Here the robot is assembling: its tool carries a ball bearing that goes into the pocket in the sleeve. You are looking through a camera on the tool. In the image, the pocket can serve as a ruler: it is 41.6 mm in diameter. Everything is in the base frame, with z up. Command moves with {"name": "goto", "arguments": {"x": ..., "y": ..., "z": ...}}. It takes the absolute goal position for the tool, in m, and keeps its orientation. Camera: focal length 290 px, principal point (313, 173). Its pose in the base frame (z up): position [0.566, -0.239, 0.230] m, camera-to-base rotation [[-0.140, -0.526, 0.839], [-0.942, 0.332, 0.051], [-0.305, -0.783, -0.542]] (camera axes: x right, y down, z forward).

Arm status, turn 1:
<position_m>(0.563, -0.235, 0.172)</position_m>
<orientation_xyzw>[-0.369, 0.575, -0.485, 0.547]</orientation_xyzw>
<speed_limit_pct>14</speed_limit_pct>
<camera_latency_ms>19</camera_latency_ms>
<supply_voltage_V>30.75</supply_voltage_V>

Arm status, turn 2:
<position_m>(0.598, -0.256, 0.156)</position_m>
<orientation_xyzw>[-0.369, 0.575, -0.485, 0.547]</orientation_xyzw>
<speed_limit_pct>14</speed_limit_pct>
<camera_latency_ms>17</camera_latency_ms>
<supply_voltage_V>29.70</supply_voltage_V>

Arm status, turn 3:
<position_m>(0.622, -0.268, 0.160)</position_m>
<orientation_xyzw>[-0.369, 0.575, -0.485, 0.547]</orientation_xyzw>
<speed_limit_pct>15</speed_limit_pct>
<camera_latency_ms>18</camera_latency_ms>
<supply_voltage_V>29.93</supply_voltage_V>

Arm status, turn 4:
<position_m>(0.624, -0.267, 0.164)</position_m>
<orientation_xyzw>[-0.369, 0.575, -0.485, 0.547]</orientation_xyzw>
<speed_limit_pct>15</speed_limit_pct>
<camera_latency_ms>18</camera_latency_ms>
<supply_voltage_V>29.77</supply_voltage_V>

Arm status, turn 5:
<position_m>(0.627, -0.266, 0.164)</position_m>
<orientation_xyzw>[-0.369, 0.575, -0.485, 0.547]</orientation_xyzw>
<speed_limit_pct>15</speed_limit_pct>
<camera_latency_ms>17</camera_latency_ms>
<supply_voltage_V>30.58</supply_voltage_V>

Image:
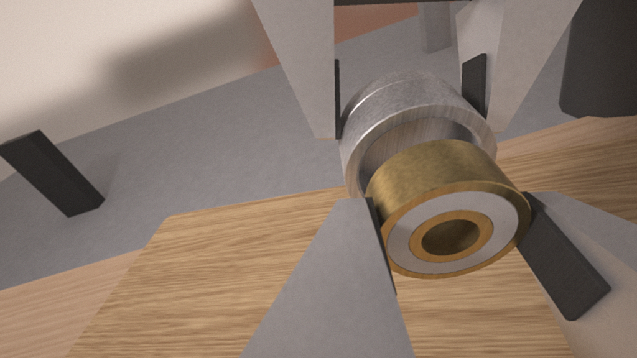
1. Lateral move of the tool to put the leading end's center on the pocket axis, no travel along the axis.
{"name": "goto", "arguments": {"x": 0.627, "y": -0.266, "z": 0.164}}
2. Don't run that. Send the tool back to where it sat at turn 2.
{"name": "goto", "arguments": {"x": 0.598, "y": -0.256, "z": 0.156}}
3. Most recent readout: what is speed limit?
15%
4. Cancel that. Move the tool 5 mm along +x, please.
{"name": "goto", "arguments": {"x": 0.632, "y": -0.266, "z": 0.164}}
